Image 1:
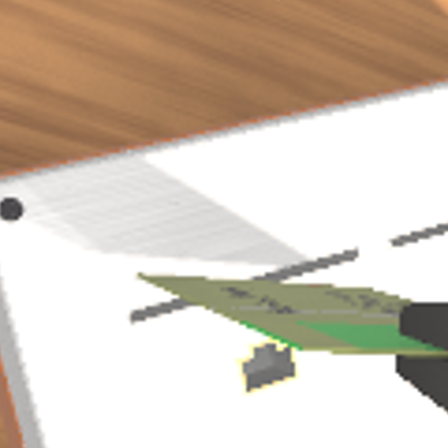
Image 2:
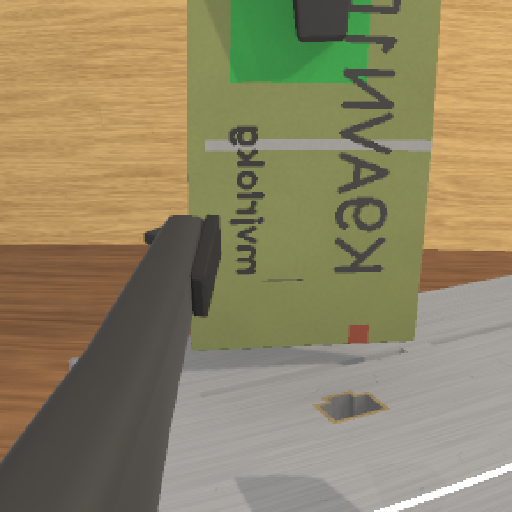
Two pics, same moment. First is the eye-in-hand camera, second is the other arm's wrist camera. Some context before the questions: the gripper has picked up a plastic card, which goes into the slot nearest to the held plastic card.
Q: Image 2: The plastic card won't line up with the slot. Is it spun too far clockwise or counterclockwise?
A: It's spun 18° too far clockwise.
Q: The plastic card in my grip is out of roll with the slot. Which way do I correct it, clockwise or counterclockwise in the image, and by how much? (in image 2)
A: Counterclockwise, by 18°.
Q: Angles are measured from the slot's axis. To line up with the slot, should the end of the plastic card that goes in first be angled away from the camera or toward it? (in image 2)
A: toward
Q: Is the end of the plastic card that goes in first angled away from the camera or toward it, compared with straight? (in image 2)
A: away
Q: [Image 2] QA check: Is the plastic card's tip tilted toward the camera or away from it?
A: The tip is tilted 2° away from the camera.
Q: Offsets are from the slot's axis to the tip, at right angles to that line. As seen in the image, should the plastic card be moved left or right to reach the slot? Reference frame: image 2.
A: Right
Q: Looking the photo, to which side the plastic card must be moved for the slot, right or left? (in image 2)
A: Right
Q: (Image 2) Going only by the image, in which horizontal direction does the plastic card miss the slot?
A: Leftward
